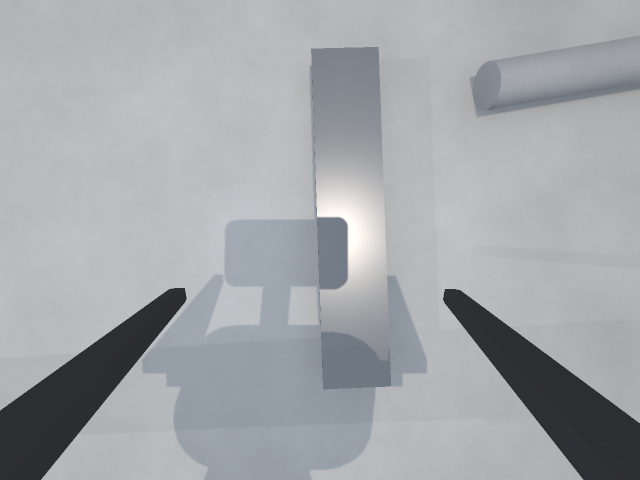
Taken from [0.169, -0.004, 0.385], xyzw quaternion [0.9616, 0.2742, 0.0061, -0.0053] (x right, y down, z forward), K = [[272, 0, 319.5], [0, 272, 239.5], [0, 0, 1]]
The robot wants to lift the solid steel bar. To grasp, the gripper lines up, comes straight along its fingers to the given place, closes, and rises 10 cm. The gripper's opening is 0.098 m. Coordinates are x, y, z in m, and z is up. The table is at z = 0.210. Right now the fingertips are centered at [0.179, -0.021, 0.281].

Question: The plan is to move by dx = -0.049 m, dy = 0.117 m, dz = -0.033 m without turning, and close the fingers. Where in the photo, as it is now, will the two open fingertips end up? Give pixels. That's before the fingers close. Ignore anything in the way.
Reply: [258, 31] and [451, 34]

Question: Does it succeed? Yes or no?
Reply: No
